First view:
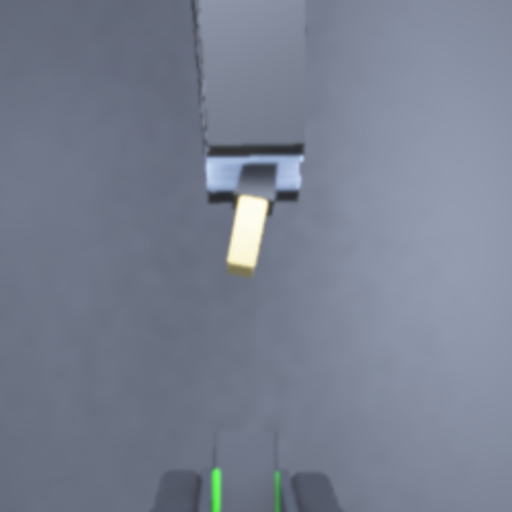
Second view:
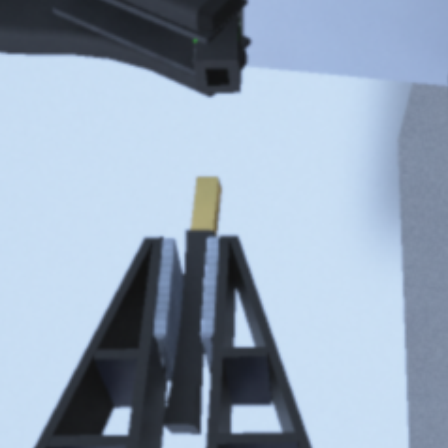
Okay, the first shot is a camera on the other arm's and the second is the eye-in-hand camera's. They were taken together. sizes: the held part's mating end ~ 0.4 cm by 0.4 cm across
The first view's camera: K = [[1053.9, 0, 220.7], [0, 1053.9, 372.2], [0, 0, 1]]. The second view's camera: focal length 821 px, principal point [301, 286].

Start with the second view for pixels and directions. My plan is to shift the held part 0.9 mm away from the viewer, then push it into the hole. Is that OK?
Not yet. Swing the held part's rear end 2.3° to the right and 9.9° toward the viewer, pivoting on its tip. Roll it 3.1° clockwise, as seen from its rear end. Then make that move, and slide it straight in.
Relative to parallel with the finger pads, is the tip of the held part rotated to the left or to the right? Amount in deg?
right, 3.7°
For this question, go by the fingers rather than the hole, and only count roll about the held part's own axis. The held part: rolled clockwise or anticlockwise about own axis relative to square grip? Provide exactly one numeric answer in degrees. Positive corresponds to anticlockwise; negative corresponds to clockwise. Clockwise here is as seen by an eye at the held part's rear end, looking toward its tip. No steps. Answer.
3.4
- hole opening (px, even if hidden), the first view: [245, 442]
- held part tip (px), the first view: [240, 270]
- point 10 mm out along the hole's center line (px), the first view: [245, 377]
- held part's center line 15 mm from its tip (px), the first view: [256, 184]
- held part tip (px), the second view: [209, 181]
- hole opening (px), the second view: [217, 77]
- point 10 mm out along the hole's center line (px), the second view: [215, 113]
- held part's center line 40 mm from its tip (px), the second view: [185, 398]
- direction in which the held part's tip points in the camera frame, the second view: [0.05, -0.92, 0.39]
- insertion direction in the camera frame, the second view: [-0.01, -0.84, 0.54]
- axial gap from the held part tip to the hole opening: 27.7 mm
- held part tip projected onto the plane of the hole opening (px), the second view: [216, 73]
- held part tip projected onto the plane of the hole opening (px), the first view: [238, 442]
